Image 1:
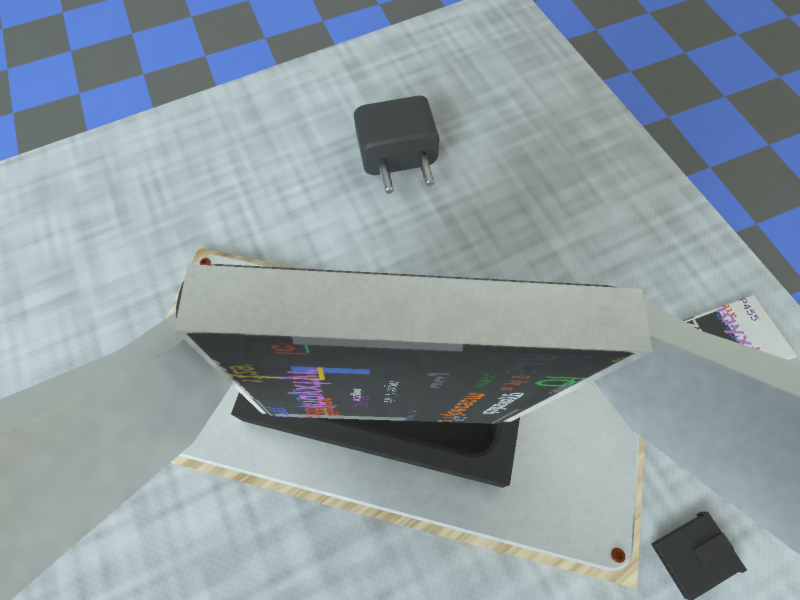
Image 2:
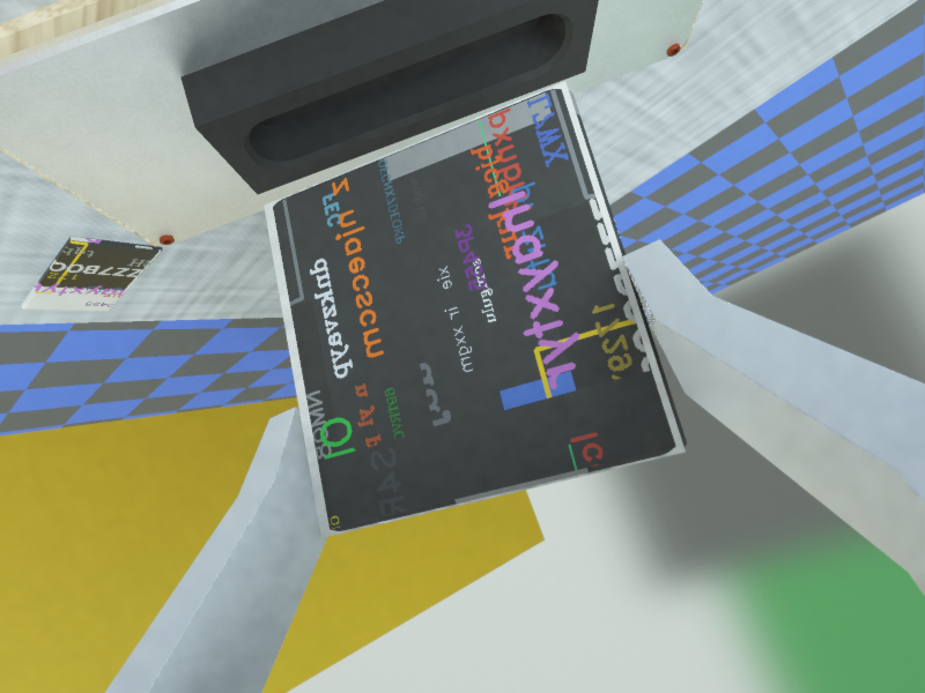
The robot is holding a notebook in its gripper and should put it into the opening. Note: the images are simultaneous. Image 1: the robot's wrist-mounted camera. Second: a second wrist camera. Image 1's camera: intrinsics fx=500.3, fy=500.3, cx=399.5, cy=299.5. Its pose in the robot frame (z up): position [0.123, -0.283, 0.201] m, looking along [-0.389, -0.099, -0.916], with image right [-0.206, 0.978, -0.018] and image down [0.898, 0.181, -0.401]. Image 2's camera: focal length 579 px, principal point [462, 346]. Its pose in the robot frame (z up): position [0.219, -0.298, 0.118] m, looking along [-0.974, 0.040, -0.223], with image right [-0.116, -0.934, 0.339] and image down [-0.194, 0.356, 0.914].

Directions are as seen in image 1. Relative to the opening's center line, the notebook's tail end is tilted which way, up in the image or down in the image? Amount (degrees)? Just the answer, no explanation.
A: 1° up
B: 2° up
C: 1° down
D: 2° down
D
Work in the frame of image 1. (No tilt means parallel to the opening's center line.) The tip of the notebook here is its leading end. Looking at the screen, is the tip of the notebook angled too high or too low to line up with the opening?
Too high
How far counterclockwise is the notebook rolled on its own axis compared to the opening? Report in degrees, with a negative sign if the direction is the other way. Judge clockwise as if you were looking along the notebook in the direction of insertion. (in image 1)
13
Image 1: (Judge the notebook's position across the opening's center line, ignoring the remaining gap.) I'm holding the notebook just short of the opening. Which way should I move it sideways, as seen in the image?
Left.
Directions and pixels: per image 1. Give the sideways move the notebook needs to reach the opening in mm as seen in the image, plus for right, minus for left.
-4 mm
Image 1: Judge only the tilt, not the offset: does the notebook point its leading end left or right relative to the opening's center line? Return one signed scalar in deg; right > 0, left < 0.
-6
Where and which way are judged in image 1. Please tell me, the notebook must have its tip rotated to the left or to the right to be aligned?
To the right.
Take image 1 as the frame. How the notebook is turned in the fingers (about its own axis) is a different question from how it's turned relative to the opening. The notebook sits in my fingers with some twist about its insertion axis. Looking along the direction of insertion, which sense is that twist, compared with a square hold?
Clockwise
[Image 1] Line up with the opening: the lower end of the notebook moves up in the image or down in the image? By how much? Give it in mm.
3 mm up
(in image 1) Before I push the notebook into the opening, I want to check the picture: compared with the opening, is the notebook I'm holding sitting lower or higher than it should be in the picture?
lower
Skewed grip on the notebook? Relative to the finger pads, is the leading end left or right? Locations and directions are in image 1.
Left
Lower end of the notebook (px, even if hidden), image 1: [387, 399]
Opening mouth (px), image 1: [378, 401]
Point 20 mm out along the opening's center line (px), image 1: [374, 388]
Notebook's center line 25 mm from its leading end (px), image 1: [393, 382]
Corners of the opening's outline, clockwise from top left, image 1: [274, 350], [500, 403], [491, 458], [257, 399]
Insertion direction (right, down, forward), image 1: [0.02, 0.40, 0.92]
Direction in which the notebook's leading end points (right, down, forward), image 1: [-0.09, 0.37, 0.93]
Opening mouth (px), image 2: [411, 96]
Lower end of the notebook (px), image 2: [415, 158]
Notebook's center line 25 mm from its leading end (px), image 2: [437, 249]
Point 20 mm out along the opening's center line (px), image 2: [436, 162]
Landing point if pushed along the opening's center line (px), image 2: [392, 98]
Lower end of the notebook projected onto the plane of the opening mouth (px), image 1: [389, 410]
